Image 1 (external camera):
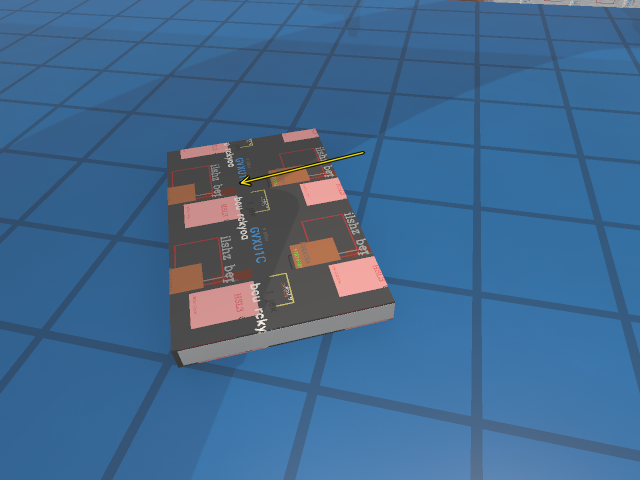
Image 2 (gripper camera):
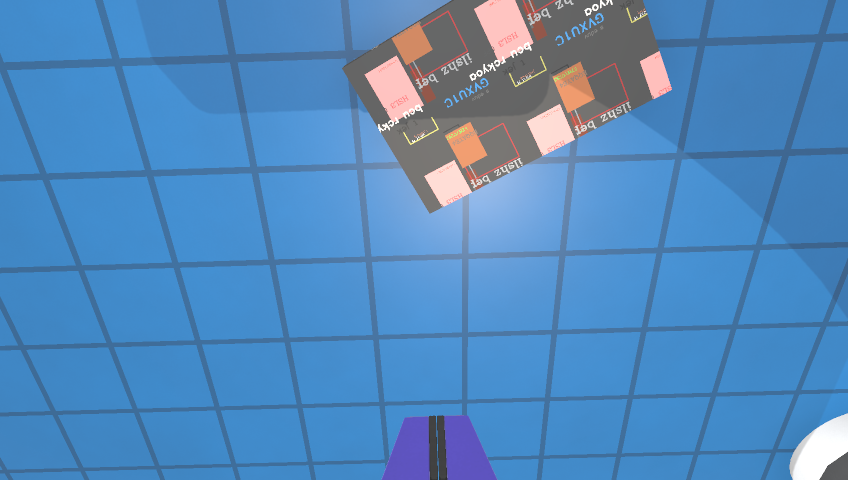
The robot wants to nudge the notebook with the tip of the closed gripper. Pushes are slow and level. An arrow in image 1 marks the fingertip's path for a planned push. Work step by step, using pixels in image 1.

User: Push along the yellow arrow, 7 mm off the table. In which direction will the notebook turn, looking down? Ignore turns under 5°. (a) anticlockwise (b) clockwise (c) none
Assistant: Center of mass: (261, 222)
Path: (363, 152) to (241, 182)
Looking along the push, its line passes 32 mm right of the center of mass.
Pushing on the right turns it counterclockwise.
Answer: a
